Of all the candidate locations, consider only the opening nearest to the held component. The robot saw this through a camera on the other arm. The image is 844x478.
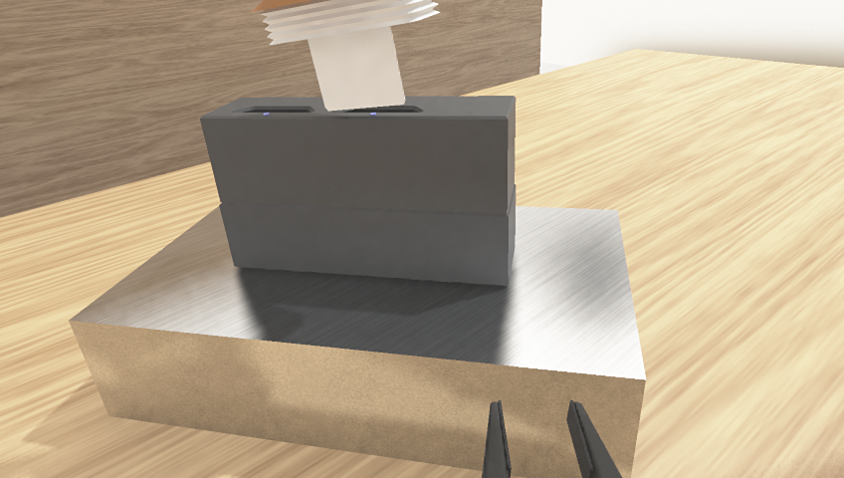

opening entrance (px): [379, 109]
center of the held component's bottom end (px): [368, 105]
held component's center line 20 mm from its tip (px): [353, 38]
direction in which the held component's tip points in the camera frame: [0.18, 0.89, 0.42]
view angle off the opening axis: 76.0°
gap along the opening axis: 4 mm
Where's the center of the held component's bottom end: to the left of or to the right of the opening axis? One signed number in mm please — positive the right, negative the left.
-3
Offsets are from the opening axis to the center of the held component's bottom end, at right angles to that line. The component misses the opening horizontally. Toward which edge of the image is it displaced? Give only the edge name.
left
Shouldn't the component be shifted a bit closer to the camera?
No
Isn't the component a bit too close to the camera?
Yes
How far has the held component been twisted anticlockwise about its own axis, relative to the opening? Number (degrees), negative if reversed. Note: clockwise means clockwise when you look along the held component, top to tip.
-11.8
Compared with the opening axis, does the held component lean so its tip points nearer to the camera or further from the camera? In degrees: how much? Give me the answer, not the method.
nearer, 2.4°
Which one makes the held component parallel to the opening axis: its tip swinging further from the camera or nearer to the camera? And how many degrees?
further, 2.4°
